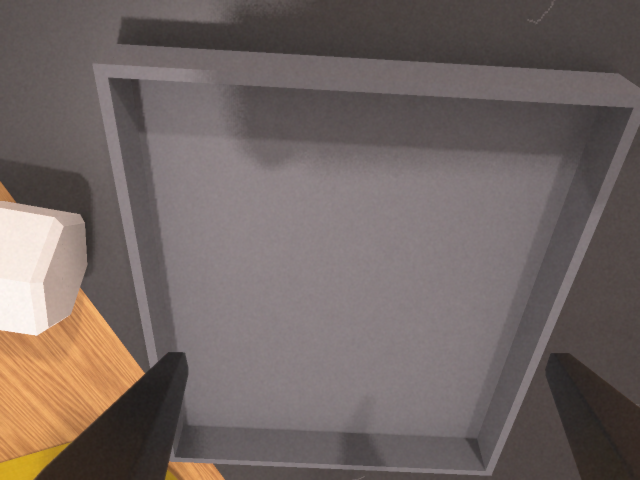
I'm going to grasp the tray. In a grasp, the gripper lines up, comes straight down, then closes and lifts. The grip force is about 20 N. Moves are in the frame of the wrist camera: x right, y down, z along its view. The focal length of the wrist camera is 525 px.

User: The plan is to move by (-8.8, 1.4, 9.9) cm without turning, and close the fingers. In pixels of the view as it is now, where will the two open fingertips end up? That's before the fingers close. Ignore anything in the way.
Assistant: (51, 340) and (263, 341)

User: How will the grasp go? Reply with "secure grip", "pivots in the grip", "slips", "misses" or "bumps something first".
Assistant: secure grip

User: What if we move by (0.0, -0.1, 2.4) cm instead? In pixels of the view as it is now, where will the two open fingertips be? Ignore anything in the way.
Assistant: (205, 341) and (515, 341)

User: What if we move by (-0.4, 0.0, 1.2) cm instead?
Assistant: (184, 351) and (517, 351)

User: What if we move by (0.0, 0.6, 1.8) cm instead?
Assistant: (201, 367) and (522, 368)
